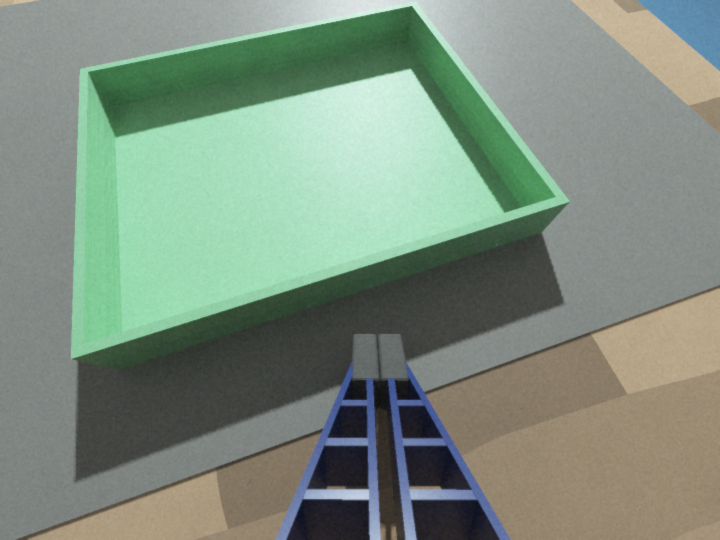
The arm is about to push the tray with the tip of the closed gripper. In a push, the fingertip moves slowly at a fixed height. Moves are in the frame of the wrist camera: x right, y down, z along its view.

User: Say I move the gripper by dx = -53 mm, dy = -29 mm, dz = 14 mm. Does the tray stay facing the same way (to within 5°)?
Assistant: No

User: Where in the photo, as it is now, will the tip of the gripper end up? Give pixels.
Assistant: (253, 272)

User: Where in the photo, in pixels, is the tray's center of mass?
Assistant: (300, 154)

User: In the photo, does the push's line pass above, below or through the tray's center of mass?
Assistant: Below it

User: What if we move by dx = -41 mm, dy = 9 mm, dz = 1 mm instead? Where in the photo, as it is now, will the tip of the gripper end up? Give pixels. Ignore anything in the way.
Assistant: (273, 370)
